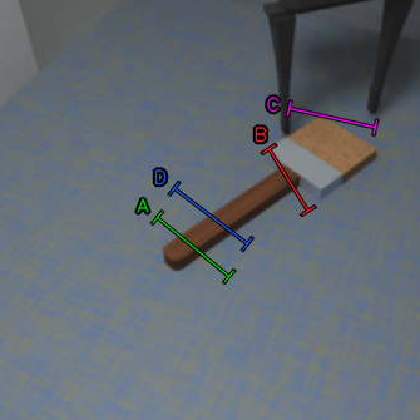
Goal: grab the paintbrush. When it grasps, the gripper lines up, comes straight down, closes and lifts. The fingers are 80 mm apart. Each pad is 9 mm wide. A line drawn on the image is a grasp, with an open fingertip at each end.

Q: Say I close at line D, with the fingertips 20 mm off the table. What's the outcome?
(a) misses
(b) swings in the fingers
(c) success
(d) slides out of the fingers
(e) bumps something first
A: a
